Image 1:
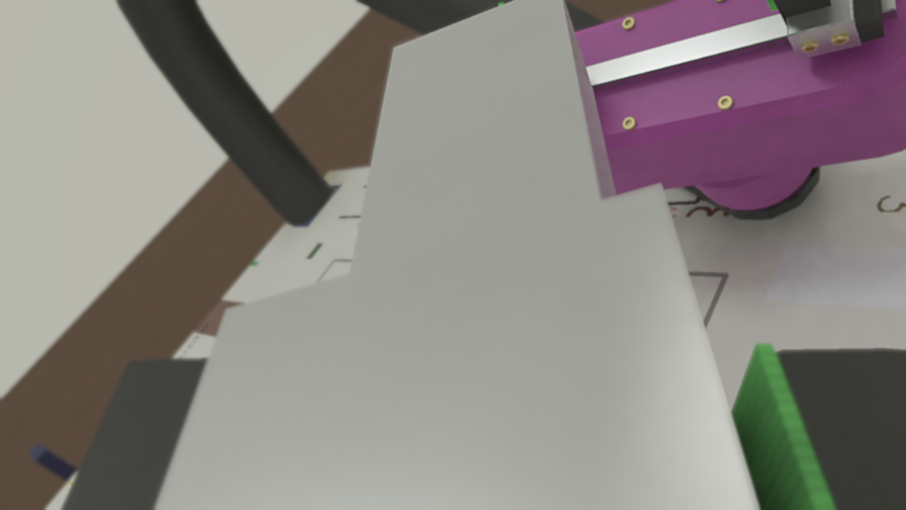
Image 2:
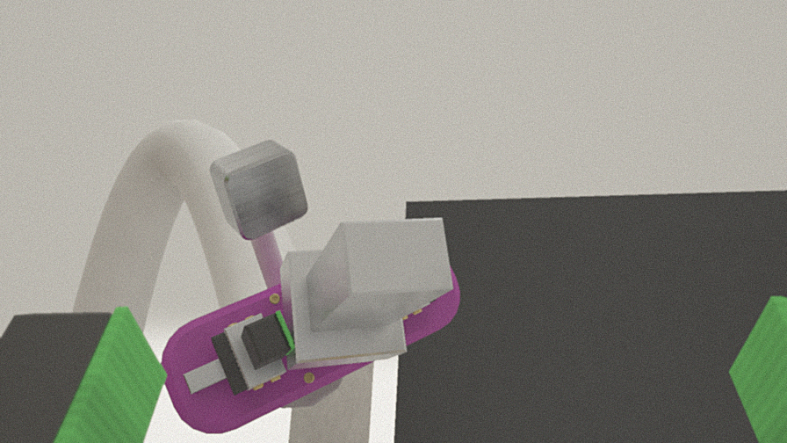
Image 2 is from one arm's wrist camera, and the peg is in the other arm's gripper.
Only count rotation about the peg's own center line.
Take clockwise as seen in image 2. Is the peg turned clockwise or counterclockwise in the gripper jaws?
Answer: clockwise
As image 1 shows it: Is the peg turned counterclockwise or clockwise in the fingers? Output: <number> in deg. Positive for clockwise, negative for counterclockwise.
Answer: -19
